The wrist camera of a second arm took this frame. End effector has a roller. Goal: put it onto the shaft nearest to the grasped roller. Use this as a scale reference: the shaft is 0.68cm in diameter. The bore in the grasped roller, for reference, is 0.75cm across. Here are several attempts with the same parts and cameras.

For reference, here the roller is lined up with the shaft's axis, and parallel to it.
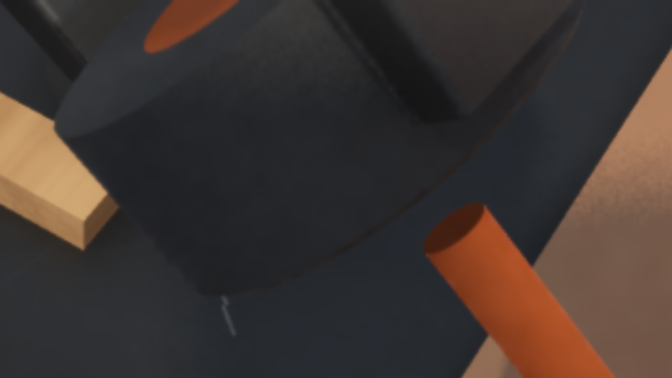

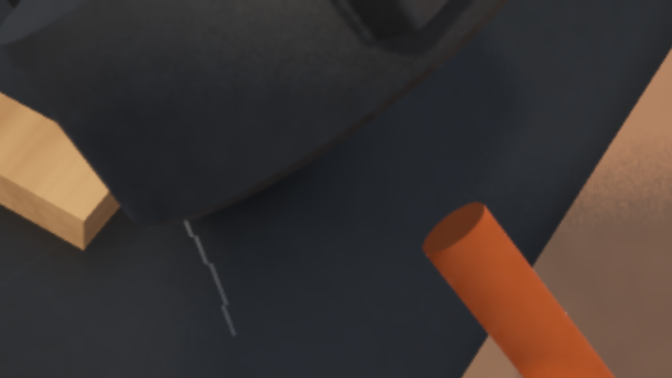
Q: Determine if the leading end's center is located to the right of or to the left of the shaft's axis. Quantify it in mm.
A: 0 mm
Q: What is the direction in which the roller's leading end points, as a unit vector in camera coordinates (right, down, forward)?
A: [0.59, 0.71, 0.37]
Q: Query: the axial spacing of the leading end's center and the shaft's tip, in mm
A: 20

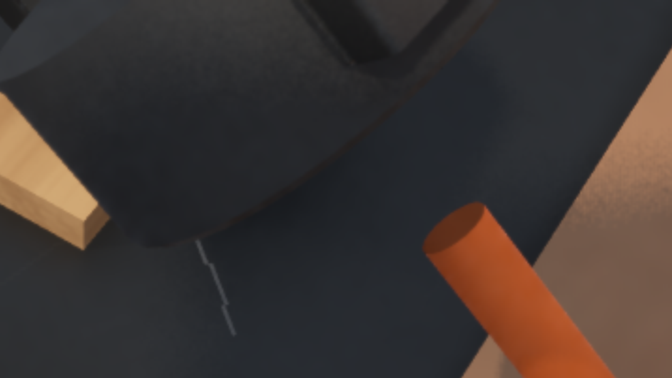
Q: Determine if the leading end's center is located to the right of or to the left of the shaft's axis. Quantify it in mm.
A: 1 mm left
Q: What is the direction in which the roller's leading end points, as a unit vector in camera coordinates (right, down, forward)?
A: [0.63, 0.68, 0.38]
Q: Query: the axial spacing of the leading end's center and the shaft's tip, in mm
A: 19
